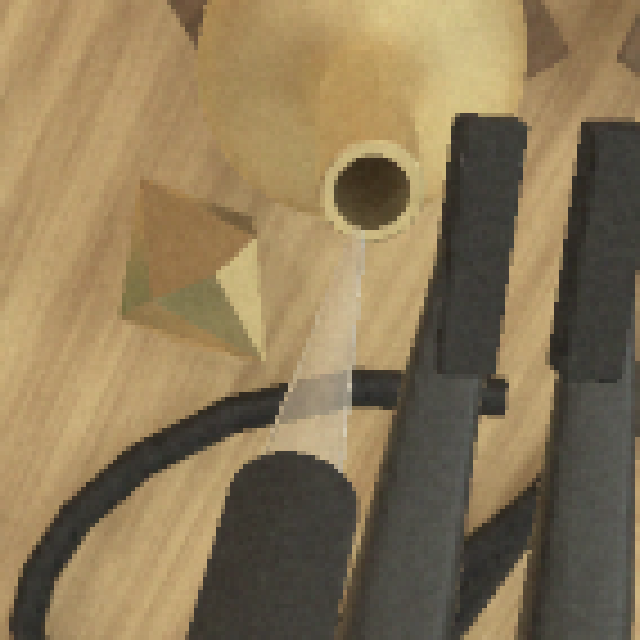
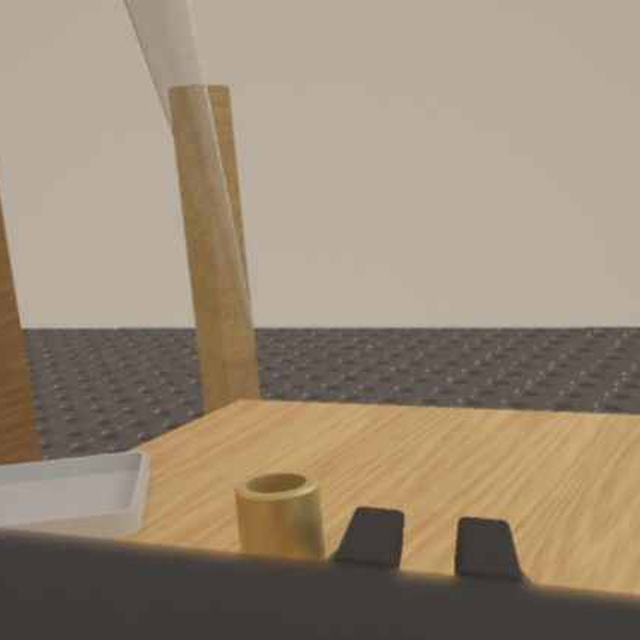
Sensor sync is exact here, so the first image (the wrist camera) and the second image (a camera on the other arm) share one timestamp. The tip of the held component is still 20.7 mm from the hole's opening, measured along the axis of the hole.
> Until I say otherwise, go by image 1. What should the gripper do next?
Tilt the held component's back end 9 deg right and 12 deg towards the camera, pivoting on its tip. Shift the held component 2 mm right and 2 mm away from the camera. Then push it straight in.
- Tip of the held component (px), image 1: (357, 234)
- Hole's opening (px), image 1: (371, 192)
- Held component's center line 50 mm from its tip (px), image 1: (280, 553)
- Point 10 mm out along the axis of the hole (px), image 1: (373, 220)
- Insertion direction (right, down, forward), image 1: [0.15, -0.45, 0.88]
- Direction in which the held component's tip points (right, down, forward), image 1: [0.26, -0.63, 0.73]
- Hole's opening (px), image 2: (276, 483)
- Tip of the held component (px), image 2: (248, 328)
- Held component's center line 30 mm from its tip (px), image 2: (183, 93)
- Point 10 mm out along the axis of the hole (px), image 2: (269, 410)
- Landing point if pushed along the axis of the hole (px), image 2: (263, 479)
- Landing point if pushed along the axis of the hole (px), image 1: (354, 176)

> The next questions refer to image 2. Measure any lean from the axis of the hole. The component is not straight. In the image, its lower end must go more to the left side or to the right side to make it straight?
left

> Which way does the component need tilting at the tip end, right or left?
Left
